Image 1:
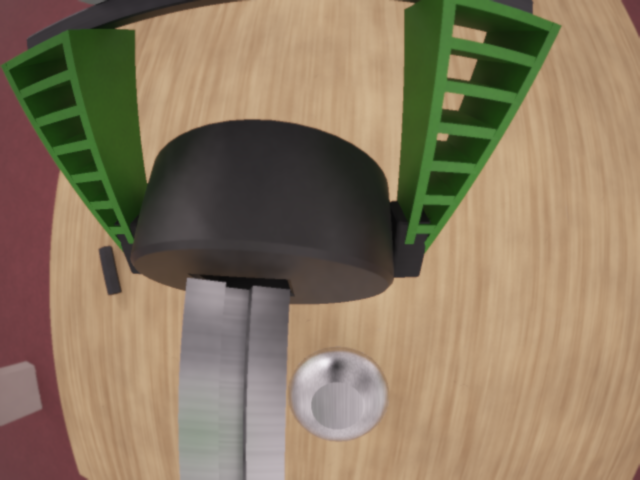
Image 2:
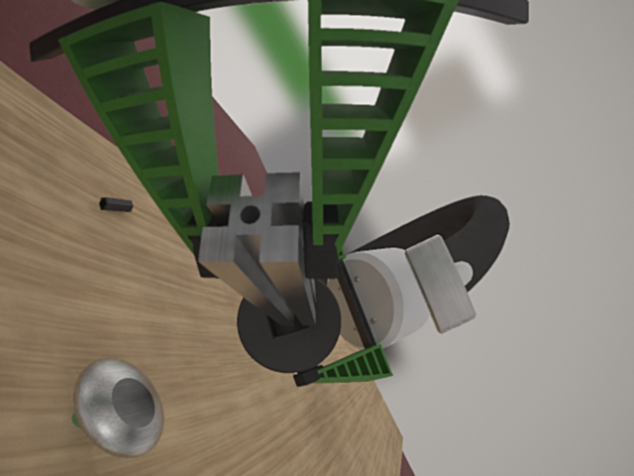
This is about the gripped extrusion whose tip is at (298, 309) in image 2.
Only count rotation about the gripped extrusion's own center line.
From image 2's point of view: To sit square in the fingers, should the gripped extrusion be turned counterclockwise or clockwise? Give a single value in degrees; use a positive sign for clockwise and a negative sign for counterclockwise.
0
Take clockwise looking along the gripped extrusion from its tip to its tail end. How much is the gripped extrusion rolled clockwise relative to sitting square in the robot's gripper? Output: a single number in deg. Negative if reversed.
0
